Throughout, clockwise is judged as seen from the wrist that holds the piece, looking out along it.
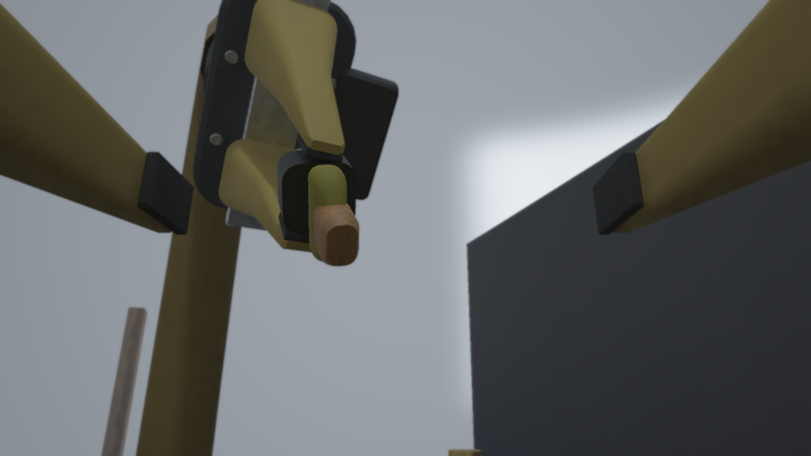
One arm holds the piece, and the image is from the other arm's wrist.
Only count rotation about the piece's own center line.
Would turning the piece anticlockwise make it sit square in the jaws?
yes
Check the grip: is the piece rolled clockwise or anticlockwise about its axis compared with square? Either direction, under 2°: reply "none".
clockwise
